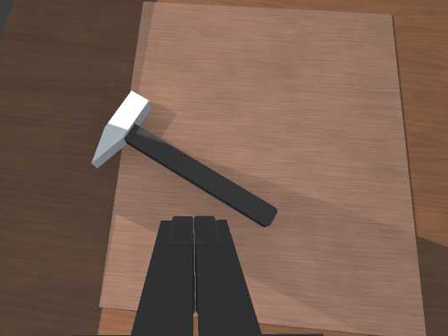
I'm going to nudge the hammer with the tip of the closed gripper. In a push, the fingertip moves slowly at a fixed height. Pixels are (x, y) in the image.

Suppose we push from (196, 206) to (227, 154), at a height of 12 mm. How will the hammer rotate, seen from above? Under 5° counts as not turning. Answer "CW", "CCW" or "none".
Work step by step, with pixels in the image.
In the image, it goes mostly up.
The center of mass is at (131, 130).
The push's line passes right of the center of mass.
Pushing up, right of the center of mass, turns it counterclockwise.
Answer: CCW
